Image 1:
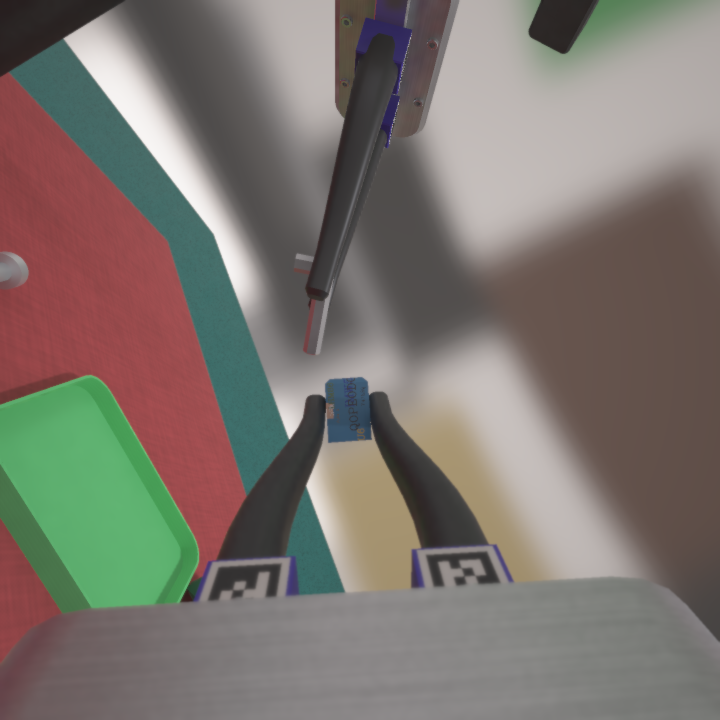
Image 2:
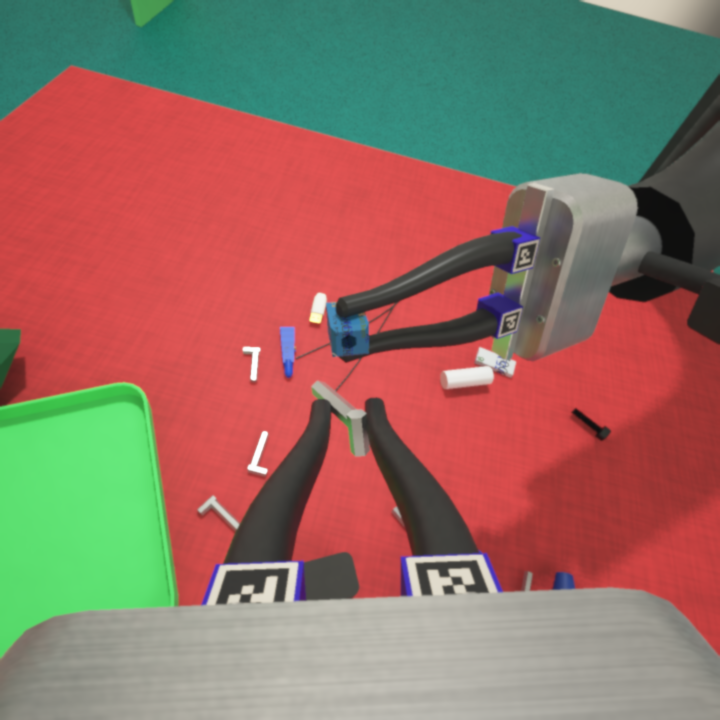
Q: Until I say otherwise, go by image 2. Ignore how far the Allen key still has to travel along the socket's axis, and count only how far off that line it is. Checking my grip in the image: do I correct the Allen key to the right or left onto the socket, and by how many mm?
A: Right, 16.9 mm
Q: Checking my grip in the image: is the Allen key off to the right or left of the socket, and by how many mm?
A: Left, 16.9 mm
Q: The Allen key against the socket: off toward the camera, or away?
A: away
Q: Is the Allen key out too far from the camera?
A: Yes
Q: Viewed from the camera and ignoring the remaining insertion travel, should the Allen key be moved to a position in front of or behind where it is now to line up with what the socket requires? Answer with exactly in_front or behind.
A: in_front
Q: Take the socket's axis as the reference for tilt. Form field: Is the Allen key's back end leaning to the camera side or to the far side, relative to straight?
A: The back end leans 12.2° to the camera side.
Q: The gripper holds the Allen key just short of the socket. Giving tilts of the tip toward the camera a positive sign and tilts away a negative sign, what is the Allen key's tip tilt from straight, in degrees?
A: -12.2°
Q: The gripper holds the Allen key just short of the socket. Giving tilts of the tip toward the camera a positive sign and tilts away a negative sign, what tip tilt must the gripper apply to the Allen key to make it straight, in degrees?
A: +12.2°
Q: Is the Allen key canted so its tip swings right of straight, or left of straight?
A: Left
